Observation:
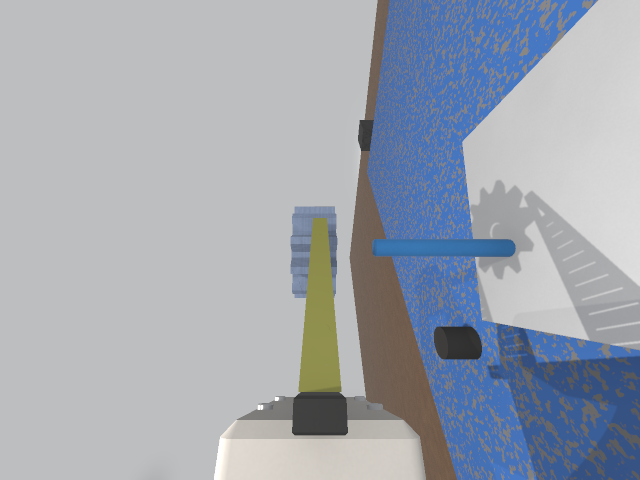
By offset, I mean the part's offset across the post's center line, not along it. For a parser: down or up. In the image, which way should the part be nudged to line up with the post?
up
